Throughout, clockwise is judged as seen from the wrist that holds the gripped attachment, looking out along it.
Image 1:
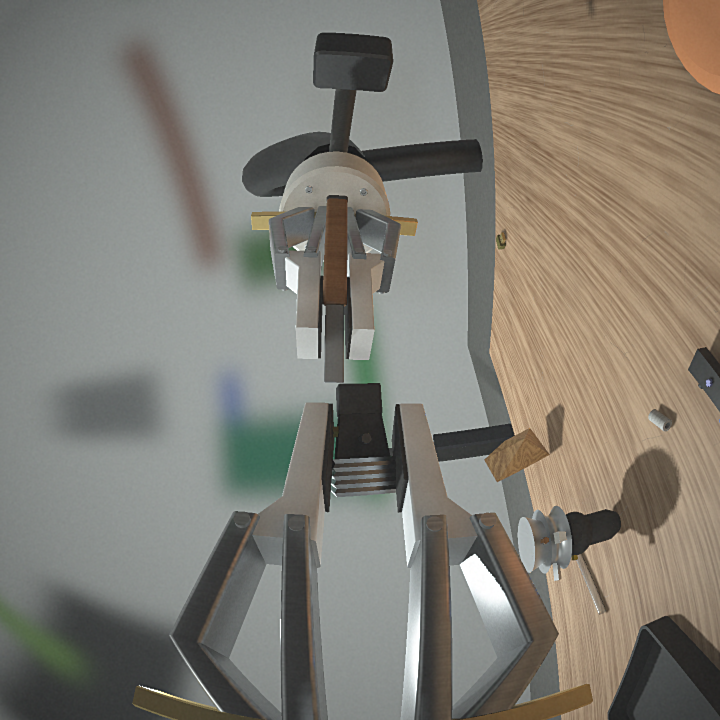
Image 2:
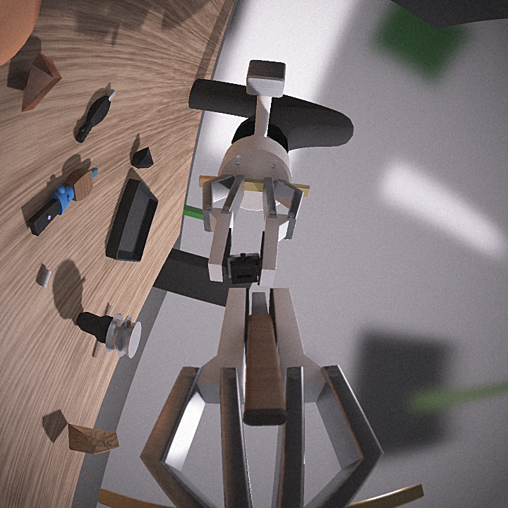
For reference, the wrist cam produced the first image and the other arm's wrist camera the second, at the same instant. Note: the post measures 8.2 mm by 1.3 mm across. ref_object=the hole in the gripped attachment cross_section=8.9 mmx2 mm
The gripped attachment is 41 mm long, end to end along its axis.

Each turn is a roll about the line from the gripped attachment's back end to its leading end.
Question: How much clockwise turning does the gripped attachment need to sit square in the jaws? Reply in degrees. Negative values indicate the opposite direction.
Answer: -10
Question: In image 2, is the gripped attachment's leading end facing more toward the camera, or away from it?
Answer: toward
